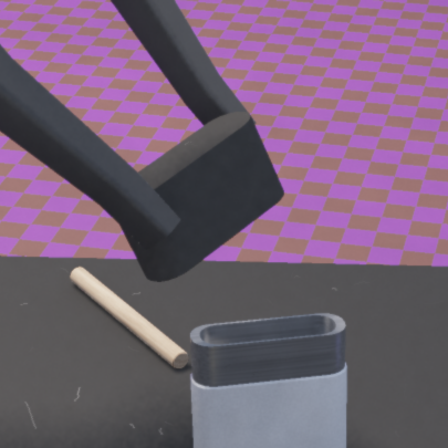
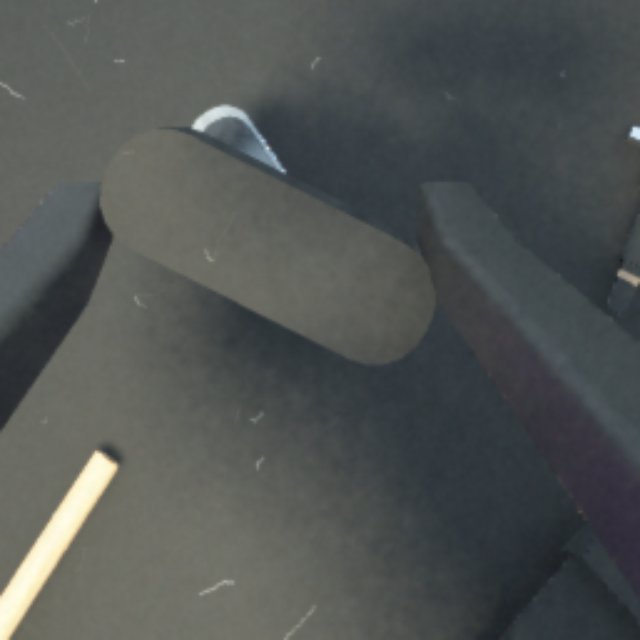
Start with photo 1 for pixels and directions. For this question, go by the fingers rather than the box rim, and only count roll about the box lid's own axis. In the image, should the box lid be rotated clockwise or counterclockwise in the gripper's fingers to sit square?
counterclockwise

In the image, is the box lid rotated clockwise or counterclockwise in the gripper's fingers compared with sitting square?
clockwise

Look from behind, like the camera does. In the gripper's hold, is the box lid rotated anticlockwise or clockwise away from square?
It's rotated clockwise by 26 degrees.

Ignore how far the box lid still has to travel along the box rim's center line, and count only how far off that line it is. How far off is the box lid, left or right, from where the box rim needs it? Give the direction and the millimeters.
15.0 mm left

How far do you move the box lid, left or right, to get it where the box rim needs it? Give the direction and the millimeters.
15.0 mm right

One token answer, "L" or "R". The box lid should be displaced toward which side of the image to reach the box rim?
R

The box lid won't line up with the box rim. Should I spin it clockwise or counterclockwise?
Spin it 30° clockwise.

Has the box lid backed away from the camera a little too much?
No

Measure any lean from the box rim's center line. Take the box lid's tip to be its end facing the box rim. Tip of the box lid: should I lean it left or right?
Left.

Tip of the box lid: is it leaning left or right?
Right.

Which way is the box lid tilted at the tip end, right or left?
Right
